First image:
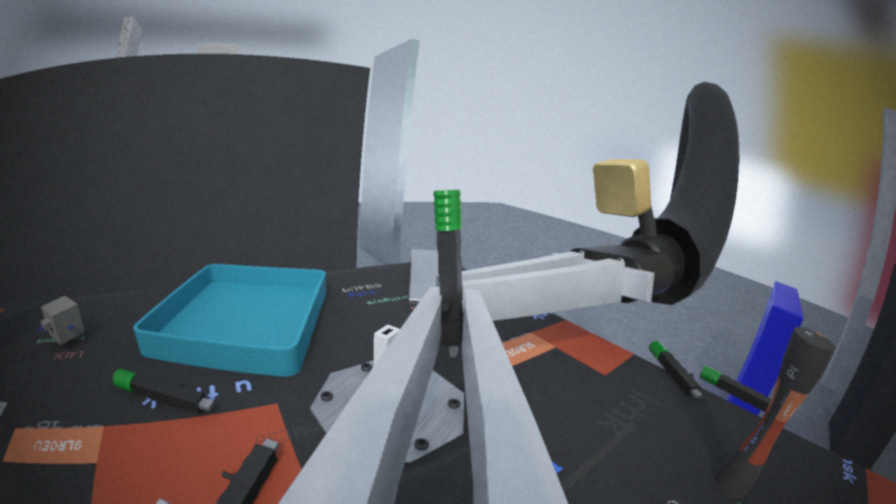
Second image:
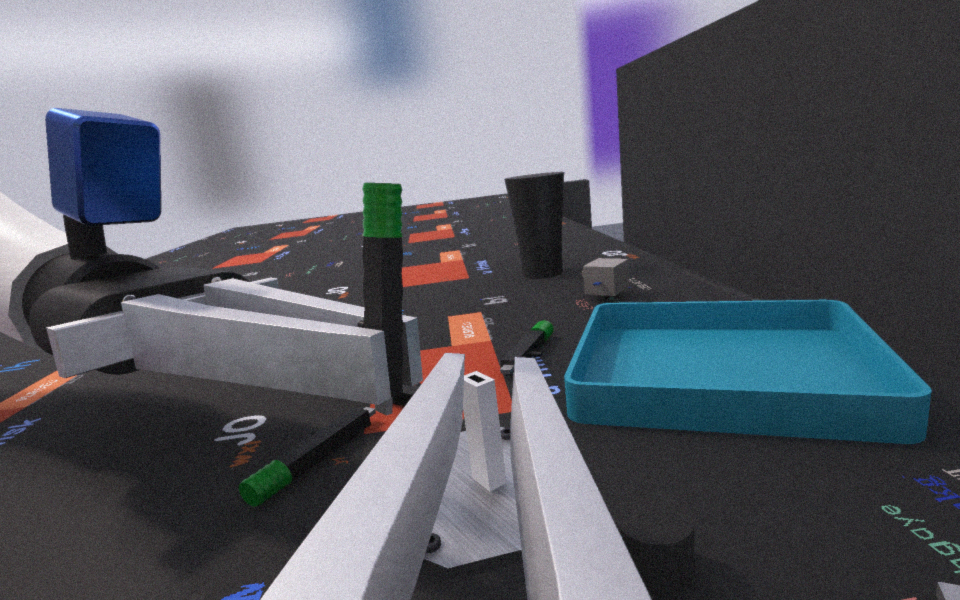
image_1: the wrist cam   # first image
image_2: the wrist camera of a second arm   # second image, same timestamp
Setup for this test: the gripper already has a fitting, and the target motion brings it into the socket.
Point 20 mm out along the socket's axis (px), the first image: (389, 290)
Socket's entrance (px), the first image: (387, 331)
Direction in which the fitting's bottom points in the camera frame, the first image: [0.04, 0.98, 0.19]
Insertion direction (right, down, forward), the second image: [0.12, 0.96, 0.26]
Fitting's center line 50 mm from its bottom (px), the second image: (382, 241)

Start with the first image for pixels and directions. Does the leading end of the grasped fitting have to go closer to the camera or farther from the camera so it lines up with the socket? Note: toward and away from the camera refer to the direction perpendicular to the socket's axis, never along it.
Farther
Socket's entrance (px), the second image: (476, 378)

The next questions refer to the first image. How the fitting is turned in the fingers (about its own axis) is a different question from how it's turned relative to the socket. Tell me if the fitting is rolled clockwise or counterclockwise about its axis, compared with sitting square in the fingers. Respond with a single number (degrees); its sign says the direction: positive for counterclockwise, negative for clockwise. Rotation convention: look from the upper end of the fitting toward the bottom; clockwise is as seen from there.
-11
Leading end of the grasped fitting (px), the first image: (454, 354)

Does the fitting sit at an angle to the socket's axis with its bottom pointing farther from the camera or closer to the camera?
Closer

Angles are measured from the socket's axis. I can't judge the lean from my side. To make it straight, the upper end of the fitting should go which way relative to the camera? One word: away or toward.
toward
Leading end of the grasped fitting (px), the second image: (383, 412)
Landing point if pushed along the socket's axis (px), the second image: (384, 414)
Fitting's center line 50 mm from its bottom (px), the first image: (448, 232)

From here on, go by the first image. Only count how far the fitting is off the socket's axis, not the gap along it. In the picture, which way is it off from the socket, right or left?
right

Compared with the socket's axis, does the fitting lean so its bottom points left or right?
Right
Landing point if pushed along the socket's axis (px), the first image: (453, 355)
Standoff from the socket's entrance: 0.7 mm

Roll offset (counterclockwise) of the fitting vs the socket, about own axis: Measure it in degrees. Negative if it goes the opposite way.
12

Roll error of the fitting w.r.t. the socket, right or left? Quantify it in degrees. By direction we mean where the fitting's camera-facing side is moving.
Right, 12°
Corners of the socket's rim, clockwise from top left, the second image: (467, 377), (474, 374), (485, 379), (478, 382)

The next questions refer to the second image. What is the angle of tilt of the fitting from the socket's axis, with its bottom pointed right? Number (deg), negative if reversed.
-9

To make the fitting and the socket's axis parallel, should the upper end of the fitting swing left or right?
Left
